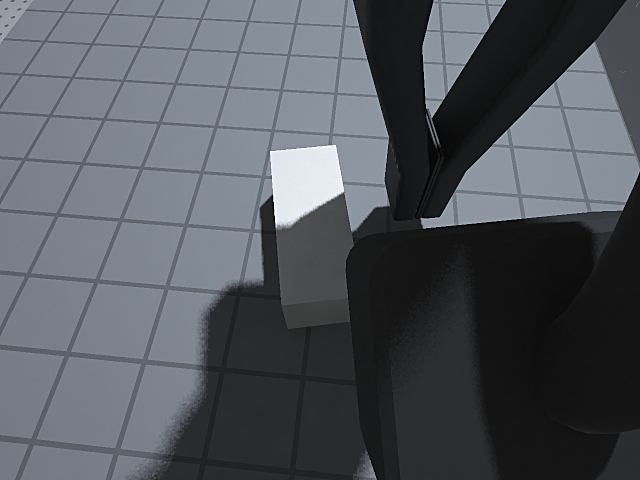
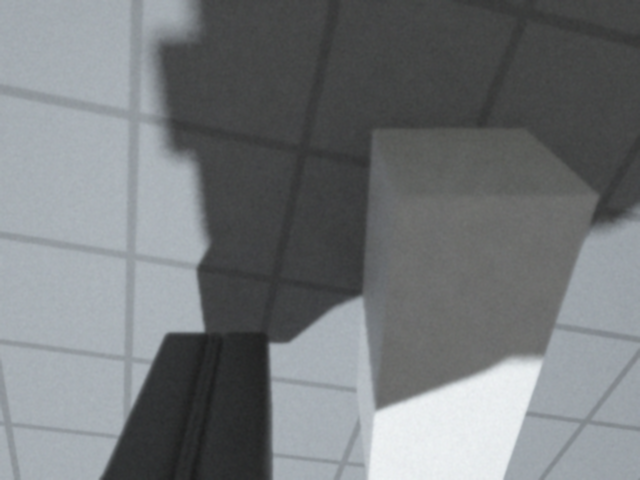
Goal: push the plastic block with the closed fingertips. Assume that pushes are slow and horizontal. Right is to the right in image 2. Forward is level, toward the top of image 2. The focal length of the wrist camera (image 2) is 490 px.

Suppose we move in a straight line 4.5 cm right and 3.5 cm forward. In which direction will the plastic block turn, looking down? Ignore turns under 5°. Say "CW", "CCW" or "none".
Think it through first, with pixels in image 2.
The push goes from (220, 373) to (454, 230).
In image 2, it goes mostly right.
The center of mass is at (441, 320). Projected to the push's height, it's at (442, 325).
The push's line passes above the center of mass.
Pushing right, above the center of mass, turns it clockwise.
Answer: CW
